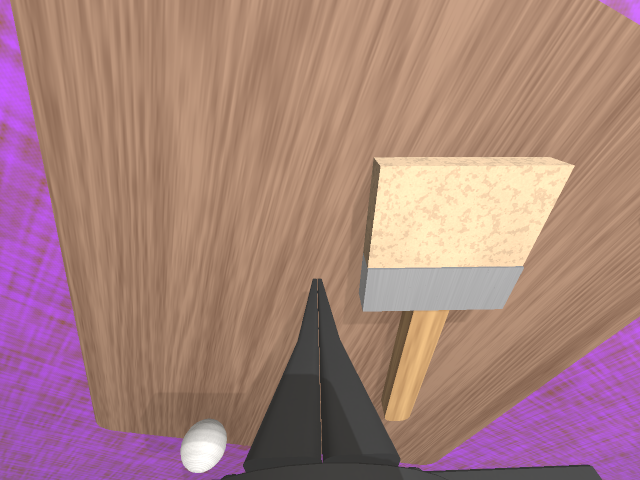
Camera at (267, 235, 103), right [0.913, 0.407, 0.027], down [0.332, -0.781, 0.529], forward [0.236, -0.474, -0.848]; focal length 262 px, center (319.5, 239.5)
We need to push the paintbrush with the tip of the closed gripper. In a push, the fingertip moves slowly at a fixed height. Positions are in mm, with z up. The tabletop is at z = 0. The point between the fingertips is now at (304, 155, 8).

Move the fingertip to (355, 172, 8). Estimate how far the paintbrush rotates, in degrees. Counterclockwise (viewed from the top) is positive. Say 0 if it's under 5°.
0

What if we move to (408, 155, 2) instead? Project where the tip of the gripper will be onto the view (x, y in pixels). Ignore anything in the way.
(476, 333)

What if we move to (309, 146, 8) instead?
(318, 306)

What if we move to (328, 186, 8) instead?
(393, 259)

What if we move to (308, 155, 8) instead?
(325, 292)

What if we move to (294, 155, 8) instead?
(298, 284)
